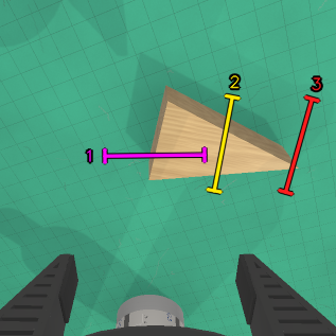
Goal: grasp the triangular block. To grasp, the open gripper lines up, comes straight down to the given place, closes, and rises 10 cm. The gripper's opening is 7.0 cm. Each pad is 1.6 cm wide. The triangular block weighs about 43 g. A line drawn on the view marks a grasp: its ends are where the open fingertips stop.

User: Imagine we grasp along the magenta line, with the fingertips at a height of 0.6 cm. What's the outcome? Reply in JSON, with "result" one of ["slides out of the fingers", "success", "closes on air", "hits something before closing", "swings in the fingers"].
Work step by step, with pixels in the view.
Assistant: Open fingertips: (104, 156) and (204, 154)
Way in: a finger hits the triangular block at (211, 174).
Answer: {"result": "hits something before closing"}
